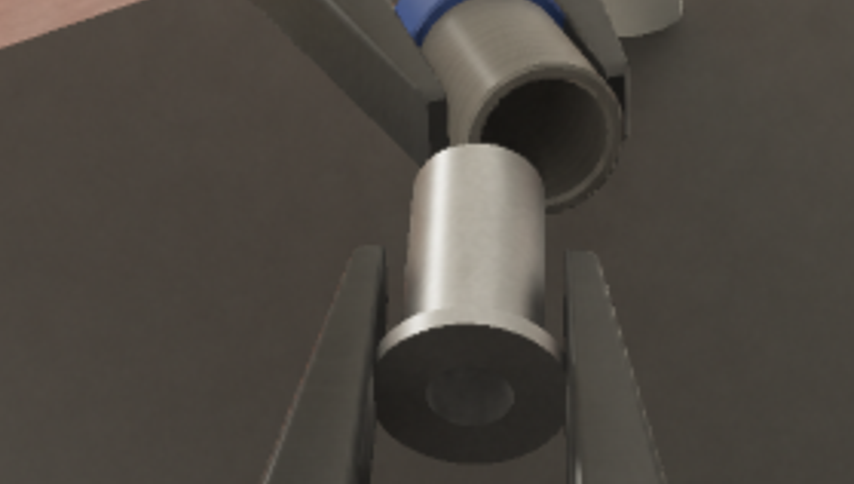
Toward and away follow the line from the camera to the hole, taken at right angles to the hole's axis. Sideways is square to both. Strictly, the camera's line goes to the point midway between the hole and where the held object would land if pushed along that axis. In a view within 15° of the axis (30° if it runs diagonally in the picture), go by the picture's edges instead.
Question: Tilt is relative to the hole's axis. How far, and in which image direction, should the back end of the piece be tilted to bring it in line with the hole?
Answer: 21° to the right
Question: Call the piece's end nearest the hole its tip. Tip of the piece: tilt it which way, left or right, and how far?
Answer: 21° to the left
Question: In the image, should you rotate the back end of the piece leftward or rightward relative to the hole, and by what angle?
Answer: Rightward, 21°
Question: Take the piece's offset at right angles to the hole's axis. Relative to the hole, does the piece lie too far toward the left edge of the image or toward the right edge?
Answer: It lies too far toward the left edge.
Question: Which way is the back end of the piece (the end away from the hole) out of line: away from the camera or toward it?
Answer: Away from the camera
